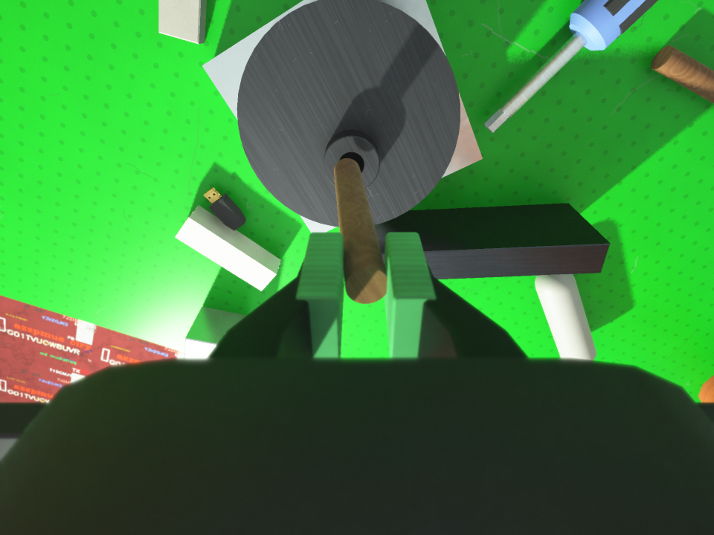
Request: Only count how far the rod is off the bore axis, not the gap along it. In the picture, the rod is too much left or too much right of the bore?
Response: Too much left
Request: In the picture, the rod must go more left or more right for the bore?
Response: More right
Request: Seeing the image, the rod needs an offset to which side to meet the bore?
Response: The right
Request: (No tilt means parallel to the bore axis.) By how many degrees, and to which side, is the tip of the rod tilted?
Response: 5° to the left
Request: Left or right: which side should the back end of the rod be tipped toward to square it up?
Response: Left
